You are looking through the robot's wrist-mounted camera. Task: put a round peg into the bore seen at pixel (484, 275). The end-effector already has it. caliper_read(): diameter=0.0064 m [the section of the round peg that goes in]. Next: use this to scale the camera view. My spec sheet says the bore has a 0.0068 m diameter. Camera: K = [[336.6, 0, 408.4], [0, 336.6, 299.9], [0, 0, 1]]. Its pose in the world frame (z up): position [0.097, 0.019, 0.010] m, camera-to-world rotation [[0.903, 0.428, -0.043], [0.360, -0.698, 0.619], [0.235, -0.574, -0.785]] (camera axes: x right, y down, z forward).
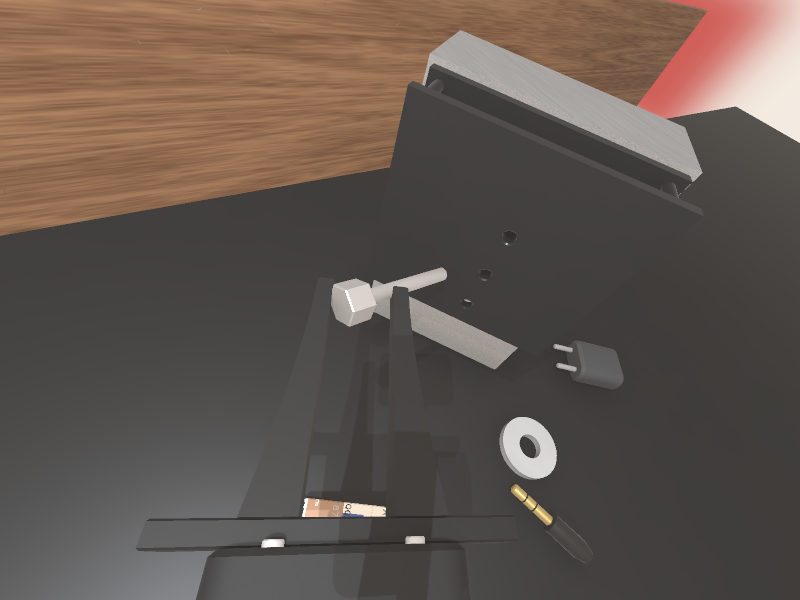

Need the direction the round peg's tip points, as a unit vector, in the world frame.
[0.52, 0.84, -0.18]
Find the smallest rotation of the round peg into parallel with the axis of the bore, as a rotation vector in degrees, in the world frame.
[11, 0, 31]
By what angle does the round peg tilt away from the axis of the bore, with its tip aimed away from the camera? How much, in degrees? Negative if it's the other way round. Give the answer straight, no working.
16
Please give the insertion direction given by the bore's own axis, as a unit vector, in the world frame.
[0.00, 1.00, 0.00]
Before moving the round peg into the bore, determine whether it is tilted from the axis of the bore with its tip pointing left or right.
Right
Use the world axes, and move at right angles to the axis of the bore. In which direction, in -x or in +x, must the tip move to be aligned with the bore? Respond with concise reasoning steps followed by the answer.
Move right ≈ 19.8 mm, along [0.99, 0.00, 0.10]
Move away from the camera ≈ 3.2 mm, along [0.10, 0.00, -0.99]
x: 19.8 × 0.99 + 3.2 × 0.1 = 19.9 mm
Answer: +x
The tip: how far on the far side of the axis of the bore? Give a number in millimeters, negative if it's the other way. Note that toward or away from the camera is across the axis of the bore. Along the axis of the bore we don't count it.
-3.2
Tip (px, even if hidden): [443, 273]
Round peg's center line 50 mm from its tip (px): [360, 299]
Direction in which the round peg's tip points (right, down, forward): [0.73, -0.26, 0.64]
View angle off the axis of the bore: 43°
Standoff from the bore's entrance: 12.9 mm
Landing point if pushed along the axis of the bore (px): [450, 257]
